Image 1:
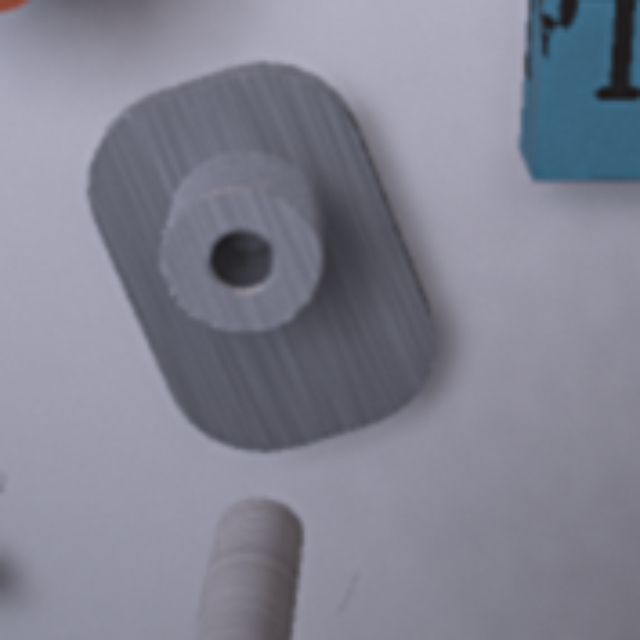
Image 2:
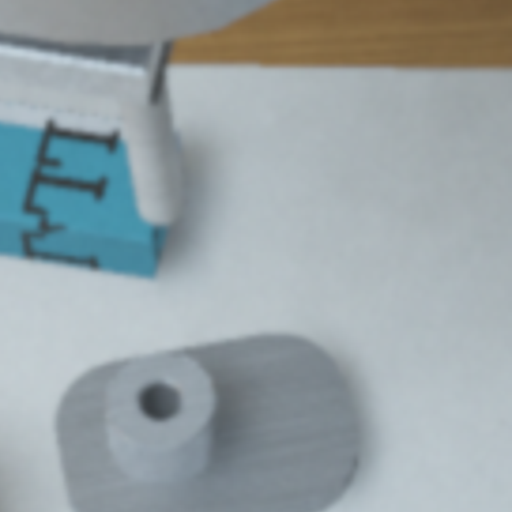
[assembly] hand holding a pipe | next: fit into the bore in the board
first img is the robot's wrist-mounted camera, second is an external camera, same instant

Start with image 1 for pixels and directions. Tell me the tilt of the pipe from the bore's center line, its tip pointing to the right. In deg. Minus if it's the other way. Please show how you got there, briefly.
Tip at (260, 533)
10 mm back along its center line: (249, 598)
If it were straight, that would be at (255, 601)
The difference has a component of 7.2 px to the left
At about 13.6 px/mm, that's 7.2 / 13.6 = 0.5 mm
Its rear end leans asin(0.5 / 10) = 3° that way, so its tip points to the right
Answer: 3
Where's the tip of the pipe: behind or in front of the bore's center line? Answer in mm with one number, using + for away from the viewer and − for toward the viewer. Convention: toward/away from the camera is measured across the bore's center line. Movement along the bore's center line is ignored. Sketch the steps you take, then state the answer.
Image 1: tip at (260, 533), bore at (241, 262)
Image 2: tip at (161, 203), bore at (160, 400)
Let g be the gap along the axis, d the offset away from image 1's camera, and s the offset to the right in image 1
s ≈ 4.0 mm
In image 1 it looks 22.7 mm out along the axis: 0.39 g + 0.92 d - 0.03 s = 22.7
In image 2 it looks 28.8 mm out along the axis: 0.47 g - 0.29 d + 0.83 s = 28.8
Solving: g = 55.1 mm, d = 1.4 mm
Answer: 1.4
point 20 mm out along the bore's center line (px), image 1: (232, 336)
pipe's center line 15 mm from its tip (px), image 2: (153, 150)
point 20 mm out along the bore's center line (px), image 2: (155, 340)
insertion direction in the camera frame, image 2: [-0.01, 0.50, 0.87]
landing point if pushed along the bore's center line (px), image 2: (175, 381)
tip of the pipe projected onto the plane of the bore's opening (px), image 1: (276, 277)
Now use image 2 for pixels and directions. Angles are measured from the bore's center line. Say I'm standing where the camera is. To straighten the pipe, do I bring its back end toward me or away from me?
Away
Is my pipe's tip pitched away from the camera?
Yes.
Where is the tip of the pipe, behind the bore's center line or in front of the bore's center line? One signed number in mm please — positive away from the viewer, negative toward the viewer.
3.3
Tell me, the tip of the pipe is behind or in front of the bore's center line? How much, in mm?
3.3 mm behind
